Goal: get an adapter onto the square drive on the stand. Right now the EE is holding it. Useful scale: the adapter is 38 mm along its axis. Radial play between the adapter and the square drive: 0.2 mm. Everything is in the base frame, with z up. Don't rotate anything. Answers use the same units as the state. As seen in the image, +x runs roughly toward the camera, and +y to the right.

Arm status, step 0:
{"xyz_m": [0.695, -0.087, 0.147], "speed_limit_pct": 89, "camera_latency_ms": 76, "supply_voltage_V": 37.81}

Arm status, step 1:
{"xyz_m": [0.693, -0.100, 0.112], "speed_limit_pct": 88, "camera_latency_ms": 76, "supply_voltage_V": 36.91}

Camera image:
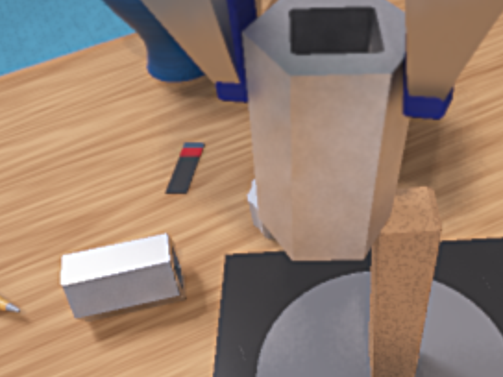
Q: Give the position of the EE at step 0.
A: [0.695, -0.087, 0.147]
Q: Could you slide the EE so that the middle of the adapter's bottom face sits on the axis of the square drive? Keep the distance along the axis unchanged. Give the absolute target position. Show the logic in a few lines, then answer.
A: Now at [0.693, -0.100, 0.112]
Move by [-0.004, 0.017, 0.000]
x: 0.693 - 0.004 = 0.689
y: -0.100 + 0.017 = -0.083
z: 0.112 + 0.000 = 0.112
Answer: [0.689, -0.083, 0.112]
